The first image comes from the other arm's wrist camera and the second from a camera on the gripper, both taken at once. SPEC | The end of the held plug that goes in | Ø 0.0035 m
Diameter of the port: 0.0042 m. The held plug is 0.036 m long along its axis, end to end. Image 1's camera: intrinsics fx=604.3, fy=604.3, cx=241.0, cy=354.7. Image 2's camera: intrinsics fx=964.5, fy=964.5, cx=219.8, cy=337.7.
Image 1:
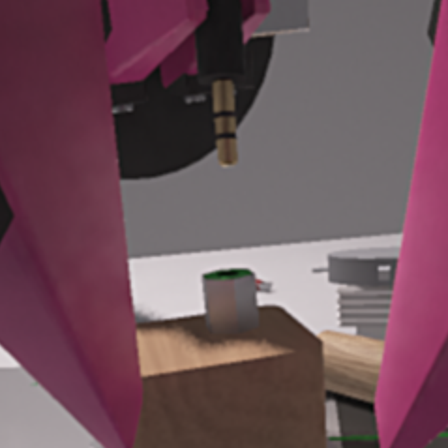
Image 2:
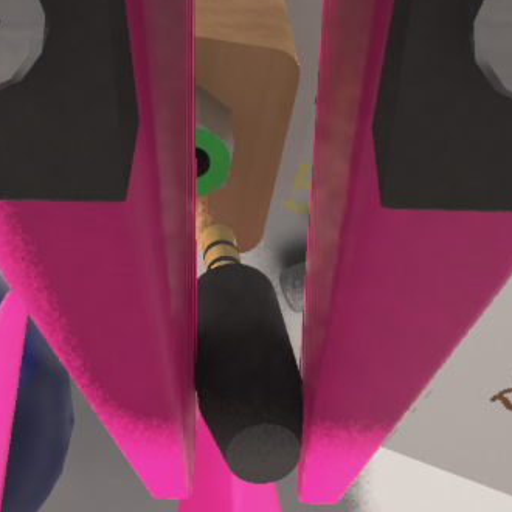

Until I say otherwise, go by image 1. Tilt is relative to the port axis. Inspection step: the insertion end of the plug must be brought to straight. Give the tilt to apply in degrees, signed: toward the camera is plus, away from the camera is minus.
-9°

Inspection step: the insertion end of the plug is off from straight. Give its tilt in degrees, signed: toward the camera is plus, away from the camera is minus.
9°

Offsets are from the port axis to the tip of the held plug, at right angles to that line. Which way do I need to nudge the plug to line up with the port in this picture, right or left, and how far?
Left, 1.8 mm

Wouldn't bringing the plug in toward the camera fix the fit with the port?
Yes
